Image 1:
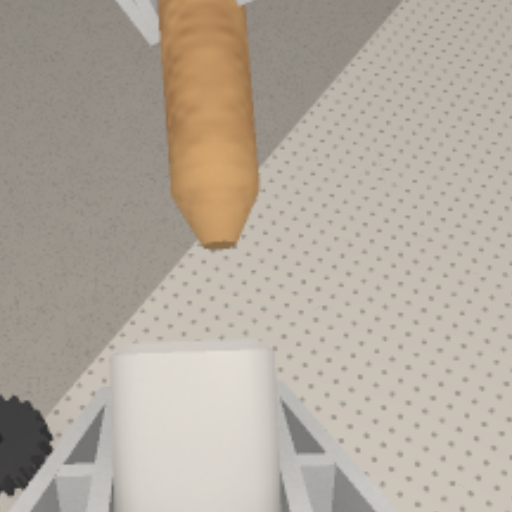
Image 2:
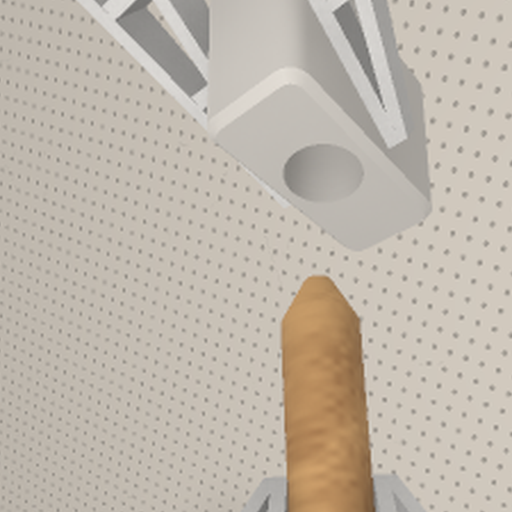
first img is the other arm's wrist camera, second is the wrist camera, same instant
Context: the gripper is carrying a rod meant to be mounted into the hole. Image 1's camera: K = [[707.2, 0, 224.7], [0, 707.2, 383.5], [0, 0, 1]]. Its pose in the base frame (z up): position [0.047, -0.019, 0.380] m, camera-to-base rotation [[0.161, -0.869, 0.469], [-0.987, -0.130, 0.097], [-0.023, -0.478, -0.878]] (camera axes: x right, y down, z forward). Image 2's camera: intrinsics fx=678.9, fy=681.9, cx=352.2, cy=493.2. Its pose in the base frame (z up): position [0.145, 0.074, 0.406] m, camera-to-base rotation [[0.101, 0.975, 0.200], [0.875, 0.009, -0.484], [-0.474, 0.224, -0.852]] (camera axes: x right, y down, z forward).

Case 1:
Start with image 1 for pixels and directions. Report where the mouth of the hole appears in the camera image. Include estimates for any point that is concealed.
(190, 355)
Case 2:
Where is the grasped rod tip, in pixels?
(219, 245)
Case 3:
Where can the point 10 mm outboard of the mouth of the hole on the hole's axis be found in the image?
(188, 299)
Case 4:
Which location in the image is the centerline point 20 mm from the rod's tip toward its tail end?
(211, 139)
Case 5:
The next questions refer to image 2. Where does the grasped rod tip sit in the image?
(318, 283)
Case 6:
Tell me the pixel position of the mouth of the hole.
(323, 175)
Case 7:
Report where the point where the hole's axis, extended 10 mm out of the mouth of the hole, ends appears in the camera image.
(324, 216)
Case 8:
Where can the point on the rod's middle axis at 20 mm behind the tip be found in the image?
(323, 369)
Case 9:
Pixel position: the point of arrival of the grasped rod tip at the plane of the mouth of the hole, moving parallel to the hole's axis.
(315, 200)
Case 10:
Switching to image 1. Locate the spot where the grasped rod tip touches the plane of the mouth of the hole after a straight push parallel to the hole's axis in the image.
(224, 357)
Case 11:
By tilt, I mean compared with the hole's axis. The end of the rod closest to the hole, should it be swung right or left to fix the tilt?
It should be swung left.
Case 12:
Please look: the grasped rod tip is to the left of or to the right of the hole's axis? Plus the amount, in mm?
6 mm right
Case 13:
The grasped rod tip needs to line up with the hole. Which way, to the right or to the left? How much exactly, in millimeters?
6 mm left
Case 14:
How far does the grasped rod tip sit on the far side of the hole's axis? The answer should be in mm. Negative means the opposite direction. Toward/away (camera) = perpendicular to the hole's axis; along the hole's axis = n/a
5
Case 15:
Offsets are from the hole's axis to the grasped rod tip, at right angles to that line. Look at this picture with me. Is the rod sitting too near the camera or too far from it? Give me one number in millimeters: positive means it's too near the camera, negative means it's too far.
-5 mm
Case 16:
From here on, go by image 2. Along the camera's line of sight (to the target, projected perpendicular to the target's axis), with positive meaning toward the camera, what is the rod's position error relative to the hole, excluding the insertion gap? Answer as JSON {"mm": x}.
{"mm": -8}
